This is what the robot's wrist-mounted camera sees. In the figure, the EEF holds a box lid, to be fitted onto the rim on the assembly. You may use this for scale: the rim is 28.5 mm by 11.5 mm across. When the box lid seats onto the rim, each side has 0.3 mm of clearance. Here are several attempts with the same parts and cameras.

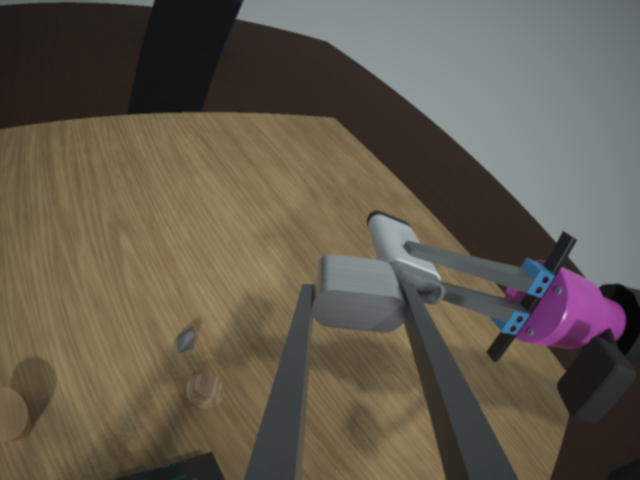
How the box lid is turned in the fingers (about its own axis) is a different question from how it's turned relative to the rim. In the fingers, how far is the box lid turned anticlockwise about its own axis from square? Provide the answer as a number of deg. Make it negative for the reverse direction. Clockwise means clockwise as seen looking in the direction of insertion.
-9
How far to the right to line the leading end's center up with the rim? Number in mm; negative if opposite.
23
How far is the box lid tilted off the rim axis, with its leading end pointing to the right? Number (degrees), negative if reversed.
-1
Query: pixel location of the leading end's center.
[354, 273]
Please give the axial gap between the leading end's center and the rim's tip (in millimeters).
9 mm

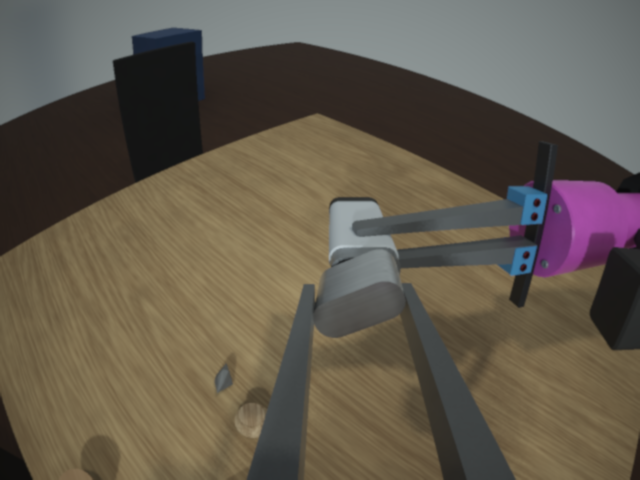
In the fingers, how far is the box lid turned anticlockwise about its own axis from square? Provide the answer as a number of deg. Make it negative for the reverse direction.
25
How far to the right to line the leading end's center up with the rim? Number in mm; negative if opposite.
4
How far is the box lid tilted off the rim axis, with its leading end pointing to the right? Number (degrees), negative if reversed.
3
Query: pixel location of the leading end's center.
[357, 274]
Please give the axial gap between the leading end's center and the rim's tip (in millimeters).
3 mm

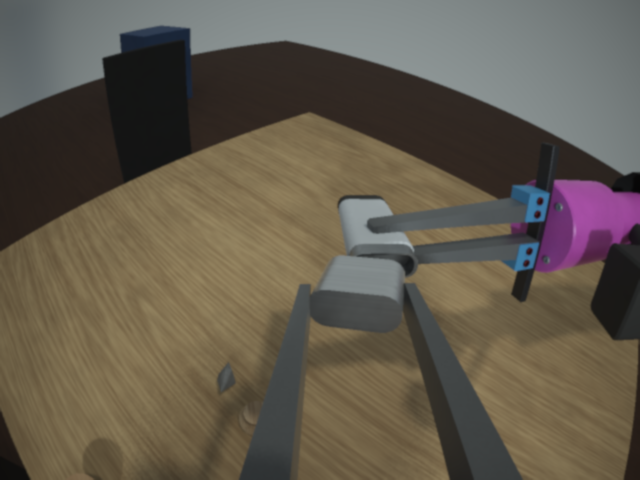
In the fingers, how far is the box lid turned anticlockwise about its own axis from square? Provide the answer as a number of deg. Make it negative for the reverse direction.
0
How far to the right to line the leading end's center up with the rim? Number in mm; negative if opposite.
9
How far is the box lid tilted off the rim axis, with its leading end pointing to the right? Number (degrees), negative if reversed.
14
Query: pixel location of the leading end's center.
[365, 274]
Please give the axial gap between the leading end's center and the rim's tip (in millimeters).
6 mm

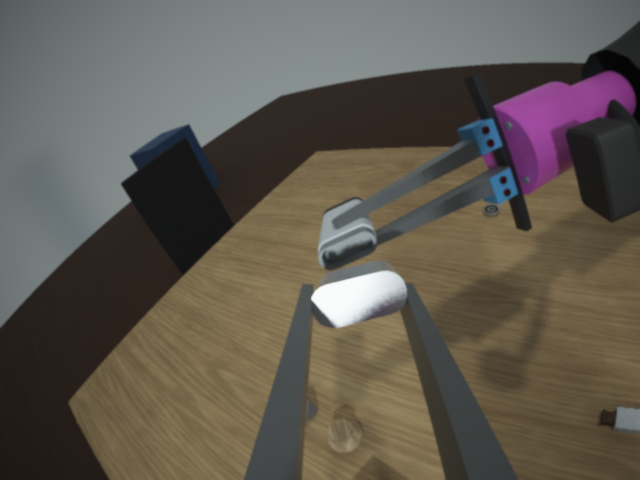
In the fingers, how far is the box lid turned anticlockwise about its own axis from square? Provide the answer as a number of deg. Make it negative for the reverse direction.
14
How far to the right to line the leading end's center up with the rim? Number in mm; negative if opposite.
-3
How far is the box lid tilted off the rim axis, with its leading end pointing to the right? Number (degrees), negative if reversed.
1
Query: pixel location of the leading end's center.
[357, 283]
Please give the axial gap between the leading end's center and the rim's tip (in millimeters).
26 mm

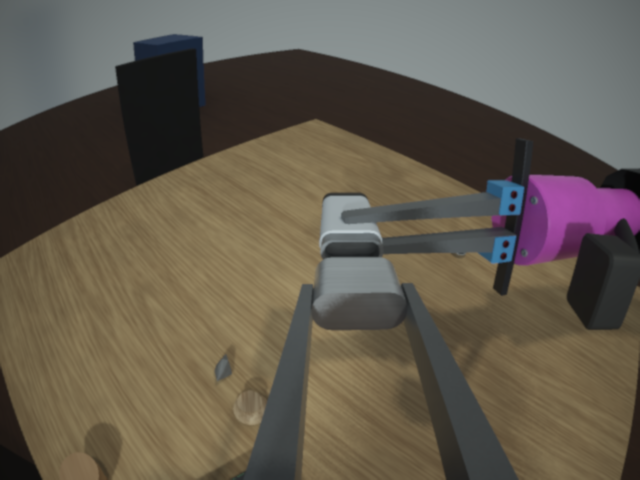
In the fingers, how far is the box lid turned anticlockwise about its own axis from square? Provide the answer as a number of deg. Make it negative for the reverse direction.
0
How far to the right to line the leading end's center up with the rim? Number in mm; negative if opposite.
0
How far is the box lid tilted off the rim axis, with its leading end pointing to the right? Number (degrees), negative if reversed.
0
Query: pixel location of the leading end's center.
[355, 274]
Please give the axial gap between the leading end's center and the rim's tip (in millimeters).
21 mm
